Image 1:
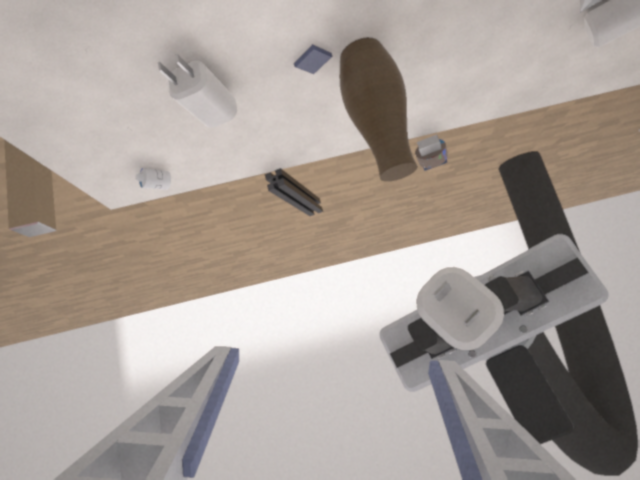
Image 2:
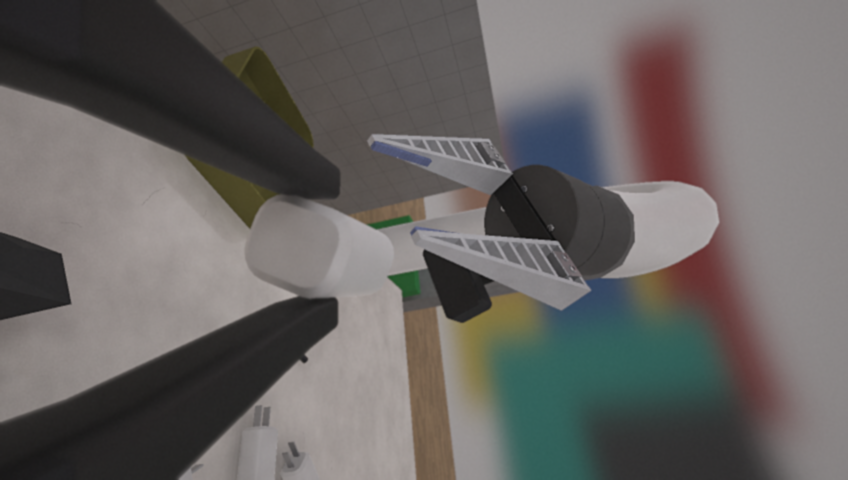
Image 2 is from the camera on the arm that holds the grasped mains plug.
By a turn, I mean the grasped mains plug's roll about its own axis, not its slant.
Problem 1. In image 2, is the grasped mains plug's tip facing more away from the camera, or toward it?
away
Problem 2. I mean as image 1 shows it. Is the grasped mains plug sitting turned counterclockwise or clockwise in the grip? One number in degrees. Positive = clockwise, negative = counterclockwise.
-18.8
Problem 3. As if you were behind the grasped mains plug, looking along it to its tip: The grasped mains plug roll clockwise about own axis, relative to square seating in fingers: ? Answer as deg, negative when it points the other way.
18.8
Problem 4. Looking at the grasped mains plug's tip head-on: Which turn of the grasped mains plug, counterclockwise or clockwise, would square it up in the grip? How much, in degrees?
18.8° clockwise
